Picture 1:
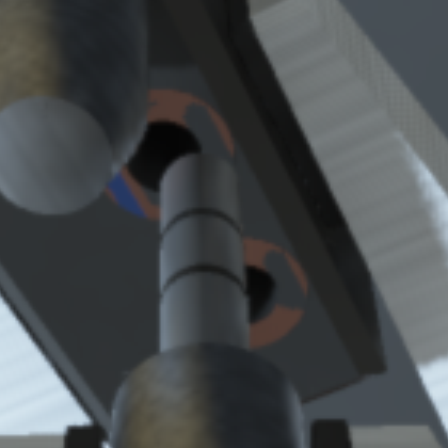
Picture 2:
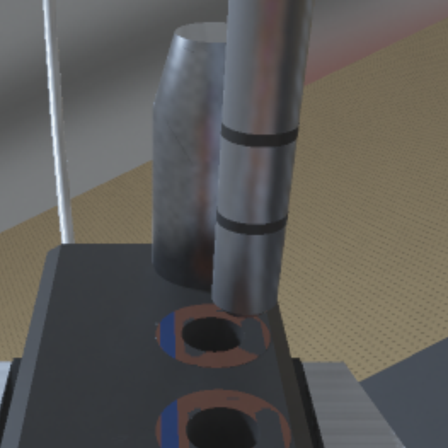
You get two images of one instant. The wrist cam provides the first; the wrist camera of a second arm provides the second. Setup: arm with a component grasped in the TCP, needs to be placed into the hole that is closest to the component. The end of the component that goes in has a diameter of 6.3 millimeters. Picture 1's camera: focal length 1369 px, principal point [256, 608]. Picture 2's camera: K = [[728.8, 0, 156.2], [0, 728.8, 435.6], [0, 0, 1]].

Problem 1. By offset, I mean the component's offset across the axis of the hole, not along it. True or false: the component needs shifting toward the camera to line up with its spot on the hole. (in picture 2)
False

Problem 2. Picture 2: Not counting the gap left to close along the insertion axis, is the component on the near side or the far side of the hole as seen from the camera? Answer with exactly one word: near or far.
near
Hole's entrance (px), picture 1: [163, 156]
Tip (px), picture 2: [243, 305]
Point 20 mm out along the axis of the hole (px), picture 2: [224, 136]
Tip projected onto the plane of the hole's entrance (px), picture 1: [199, 156]

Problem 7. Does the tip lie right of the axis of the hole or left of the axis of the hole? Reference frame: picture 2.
Right

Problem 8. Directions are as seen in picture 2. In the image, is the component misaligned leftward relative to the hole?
No
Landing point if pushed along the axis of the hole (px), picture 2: [240, 341]
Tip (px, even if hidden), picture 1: [200, 183]
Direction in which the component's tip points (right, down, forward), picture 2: [0.00, 0.75, 0.66]
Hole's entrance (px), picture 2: [212, 334]
